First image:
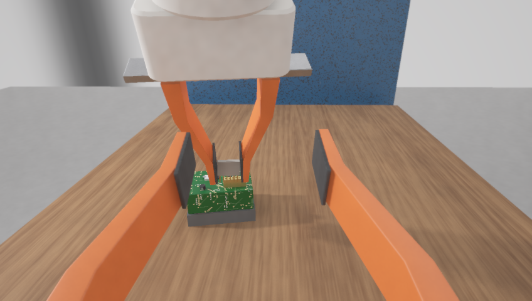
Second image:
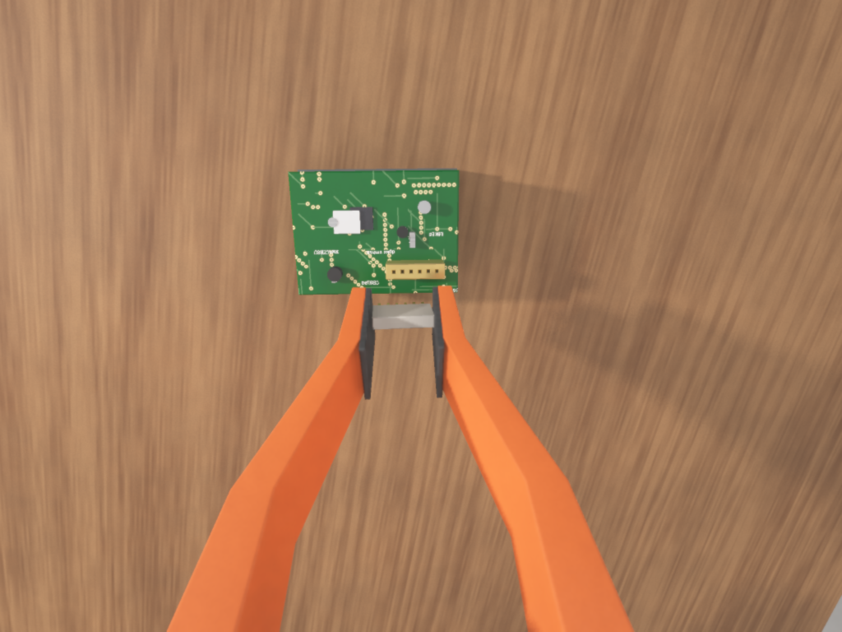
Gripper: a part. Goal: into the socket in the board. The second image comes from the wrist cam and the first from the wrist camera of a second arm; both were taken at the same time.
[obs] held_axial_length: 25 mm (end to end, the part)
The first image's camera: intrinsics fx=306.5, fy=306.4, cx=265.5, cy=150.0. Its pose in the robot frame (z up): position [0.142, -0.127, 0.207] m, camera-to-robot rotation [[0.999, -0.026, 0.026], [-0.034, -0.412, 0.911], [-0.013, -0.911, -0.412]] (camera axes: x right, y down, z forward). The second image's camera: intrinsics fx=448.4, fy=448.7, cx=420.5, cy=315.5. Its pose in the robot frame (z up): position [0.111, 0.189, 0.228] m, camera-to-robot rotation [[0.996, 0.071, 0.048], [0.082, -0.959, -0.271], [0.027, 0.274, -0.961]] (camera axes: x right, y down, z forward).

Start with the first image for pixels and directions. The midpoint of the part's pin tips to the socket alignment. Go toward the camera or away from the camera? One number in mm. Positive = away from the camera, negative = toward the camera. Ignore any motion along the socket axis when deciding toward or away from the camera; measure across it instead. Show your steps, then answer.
Leading end at [228, 182], socket at [234, 177]
Gap along the axis ≈ 2.6 mm
Pushed straight in, it lands at [228, 184]
Its miss has a component of 6.1 px toward the camera
Scale that way ≈ 0.48 px/mm
Offset = 6.1 / 0.48 = 12.7 mm
Final answer: 12.7

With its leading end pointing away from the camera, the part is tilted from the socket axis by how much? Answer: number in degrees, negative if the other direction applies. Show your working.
Leading end at [228, 182]
20 mm back along its center line: [228, 164]
If it were straight, that would be at [227, 164]
The difference has a component of 0.3 px toward the camera
At about 0.46 px/mm, that's 0.3 / 0.46 = 0.7 mm
Its rear end leans asin(0.7 / 20) = 2° that way, so its leading end points away from the camera
Final answer: 2

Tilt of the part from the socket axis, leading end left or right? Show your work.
Leading end at [228, 182]
20 mm back along its center line: [228, 164]
If it were straight, that would be at [227, 164]
The difference has a component of 1.1 px right
At about 1.02 px/mm, that's 1.1 / 1.02 = 1.1 mm
Its rear end leans asin(1.1 / 20) = 3° that way, so its leading end points left
Final answer: left
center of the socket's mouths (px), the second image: [415, 271]
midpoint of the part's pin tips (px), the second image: [400, 303]
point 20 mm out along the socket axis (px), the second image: [416, 281]
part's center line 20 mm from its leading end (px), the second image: [403, 318]
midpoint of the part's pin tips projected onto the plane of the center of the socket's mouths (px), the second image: [401, 302]

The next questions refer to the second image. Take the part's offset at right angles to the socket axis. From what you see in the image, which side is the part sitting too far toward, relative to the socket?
The left

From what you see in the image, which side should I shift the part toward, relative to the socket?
The right
